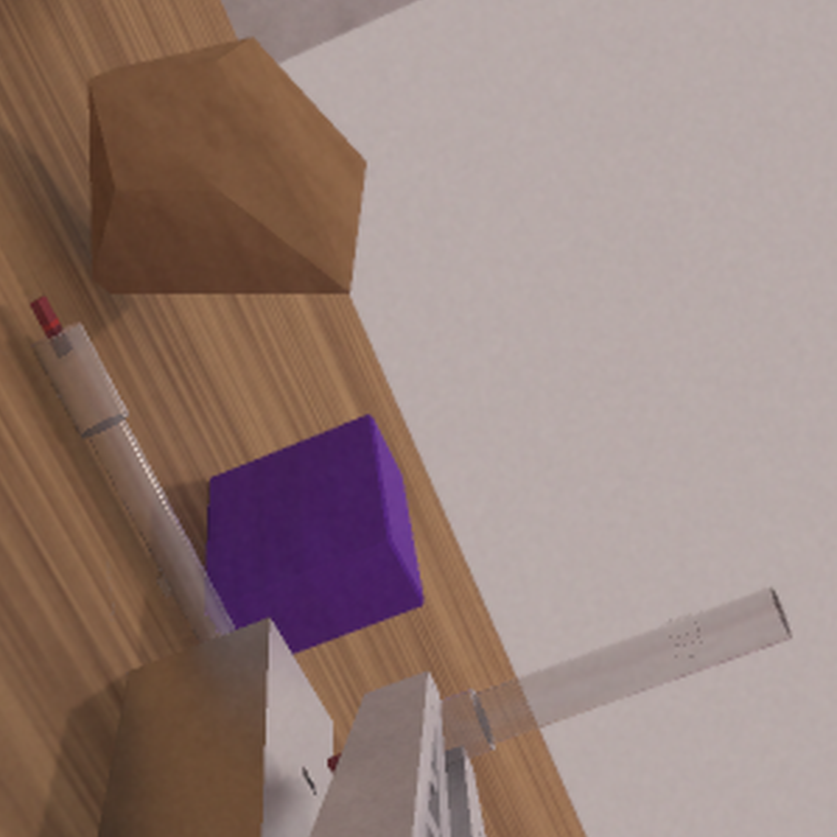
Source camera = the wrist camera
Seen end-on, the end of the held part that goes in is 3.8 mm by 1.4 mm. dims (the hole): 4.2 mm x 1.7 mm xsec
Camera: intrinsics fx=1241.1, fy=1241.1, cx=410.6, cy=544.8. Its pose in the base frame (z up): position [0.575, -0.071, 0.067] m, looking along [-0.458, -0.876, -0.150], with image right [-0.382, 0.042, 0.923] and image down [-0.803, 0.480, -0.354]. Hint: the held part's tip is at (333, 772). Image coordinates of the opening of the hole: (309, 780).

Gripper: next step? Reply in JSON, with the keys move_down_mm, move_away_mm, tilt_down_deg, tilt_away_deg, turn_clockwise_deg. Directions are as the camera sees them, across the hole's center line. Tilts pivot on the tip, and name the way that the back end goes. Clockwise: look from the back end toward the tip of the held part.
{"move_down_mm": -0.1, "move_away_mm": 0.0, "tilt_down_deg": 0, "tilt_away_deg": 0, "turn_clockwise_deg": -5}

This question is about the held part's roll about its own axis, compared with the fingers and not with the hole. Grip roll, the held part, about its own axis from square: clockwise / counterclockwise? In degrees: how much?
Hard to tell from this view: probably between 30° clockwise and 12° counterclockwise. A closer look or another angle would help.

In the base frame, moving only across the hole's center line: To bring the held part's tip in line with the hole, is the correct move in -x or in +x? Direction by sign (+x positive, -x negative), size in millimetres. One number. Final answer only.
0.1

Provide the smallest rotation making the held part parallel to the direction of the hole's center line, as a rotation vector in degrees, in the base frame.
[0, 0, 0]

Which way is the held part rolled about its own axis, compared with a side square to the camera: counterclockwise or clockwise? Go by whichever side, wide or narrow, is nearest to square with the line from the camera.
counterclockwise

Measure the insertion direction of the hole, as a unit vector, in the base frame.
[0.00, 0.00, -1.00]

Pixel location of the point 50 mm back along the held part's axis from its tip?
(717, 635)

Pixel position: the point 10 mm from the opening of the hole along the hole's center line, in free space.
(383, 754)

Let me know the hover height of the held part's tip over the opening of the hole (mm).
3.2 mm

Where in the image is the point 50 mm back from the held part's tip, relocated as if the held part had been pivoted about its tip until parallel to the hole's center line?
(717, 635)

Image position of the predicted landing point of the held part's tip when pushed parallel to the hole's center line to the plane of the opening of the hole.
(309, 781)
